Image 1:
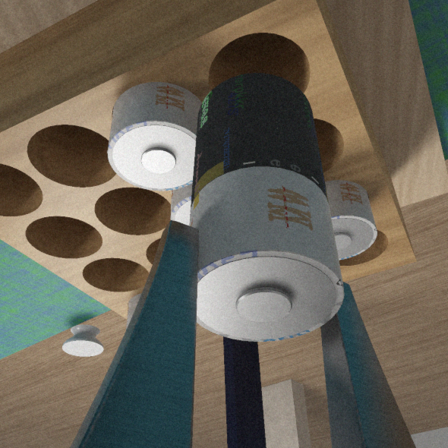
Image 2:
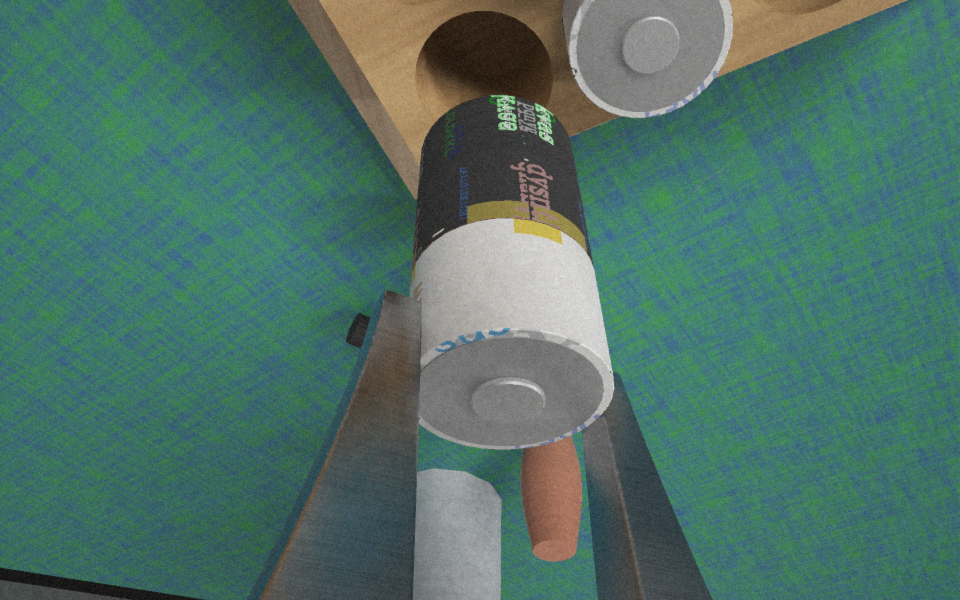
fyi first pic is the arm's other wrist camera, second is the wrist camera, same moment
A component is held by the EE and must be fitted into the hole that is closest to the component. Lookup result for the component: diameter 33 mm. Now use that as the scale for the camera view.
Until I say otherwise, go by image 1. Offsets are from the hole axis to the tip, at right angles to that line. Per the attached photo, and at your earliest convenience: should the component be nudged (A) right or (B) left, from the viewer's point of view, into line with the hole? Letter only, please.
A

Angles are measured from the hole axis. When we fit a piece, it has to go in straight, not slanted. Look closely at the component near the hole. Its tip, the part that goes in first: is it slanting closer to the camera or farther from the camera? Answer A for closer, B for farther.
B

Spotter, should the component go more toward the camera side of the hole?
No

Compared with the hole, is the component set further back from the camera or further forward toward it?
Further forward

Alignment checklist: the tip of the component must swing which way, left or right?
left

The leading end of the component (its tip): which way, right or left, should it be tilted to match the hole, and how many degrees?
Left, 2°

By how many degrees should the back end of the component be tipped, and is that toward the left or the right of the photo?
2°, toward the right.
